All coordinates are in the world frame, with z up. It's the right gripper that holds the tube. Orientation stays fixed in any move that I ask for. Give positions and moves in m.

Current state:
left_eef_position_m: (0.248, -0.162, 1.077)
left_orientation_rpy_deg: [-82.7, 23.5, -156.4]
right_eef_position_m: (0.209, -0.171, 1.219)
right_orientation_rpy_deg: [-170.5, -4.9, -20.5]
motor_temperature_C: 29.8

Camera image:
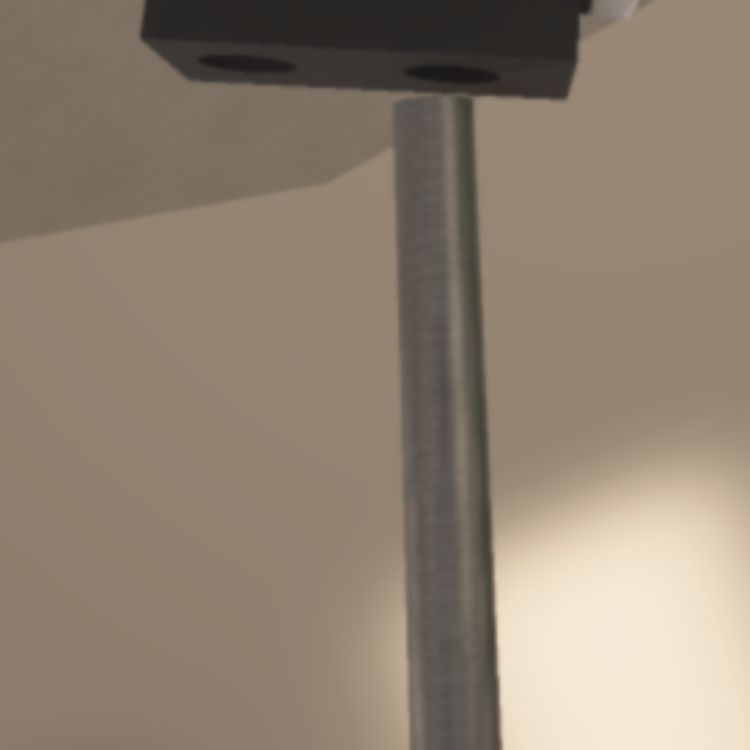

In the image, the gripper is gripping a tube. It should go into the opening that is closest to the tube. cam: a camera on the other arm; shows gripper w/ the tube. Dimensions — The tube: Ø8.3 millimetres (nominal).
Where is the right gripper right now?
(0.209, -0.171, 1.219)

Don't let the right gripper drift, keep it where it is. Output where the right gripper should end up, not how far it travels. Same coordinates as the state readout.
(0.209, -0.171, 1.219)
